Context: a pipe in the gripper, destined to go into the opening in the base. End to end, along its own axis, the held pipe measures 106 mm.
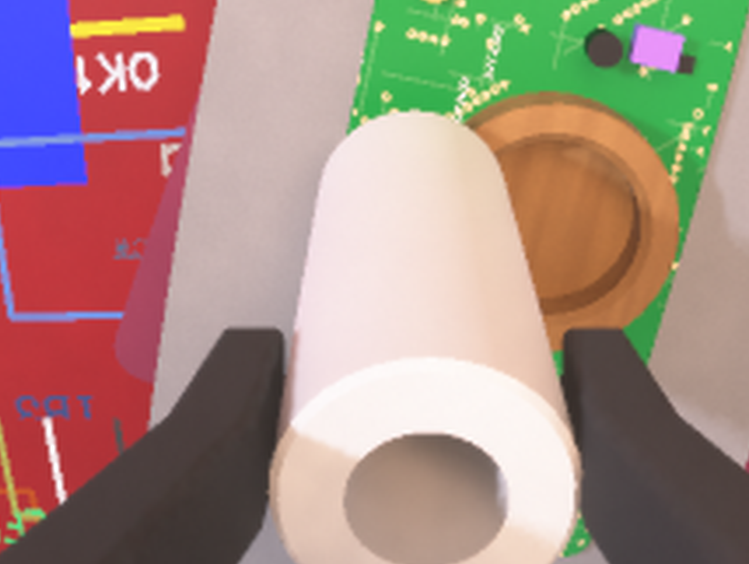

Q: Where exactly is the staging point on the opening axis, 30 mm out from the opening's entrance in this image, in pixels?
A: x=569, y=284
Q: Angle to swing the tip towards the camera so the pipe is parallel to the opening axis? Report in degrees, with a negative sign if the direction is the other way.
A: -3
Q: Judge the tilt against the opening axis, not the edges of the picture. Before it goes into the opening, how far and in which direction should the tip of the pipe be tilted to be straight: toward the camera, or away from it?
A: 3° away from the camera
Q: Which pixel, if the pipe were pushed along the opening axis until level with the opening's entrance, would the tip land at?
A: x=412, y=196
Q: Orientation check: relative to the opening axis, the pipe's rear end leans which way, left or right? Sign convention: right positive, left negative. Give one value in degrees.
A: +1
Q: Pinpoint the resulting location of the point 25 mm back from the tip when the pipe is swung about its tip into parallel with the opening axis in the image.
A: x=411, y=241
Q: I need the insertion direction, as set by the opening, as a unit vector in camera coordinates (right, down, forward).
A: [0.00, -0.29, 0.96]
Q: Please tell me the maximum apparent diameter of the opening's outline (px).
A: 184
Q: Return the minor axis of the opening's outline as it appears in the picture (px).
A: 173
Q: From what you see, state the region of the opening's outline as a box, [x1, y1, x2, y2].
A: [460, 143, 642, 318]
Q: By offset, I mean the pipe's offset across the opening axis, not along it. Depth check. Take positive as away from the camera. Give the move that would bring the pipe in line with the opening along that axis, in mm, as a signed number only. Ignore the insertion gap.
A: +12.3
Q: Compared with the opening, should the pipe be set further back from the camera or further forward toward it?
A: Further back
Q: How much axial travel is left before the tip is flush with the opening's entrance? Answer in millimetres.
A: 3.8 mm
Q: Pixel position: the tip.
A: x=412, y=201
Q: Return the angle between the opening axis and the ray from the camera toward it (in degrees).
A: 19
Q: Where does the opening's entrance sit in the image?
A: x=552, y=232
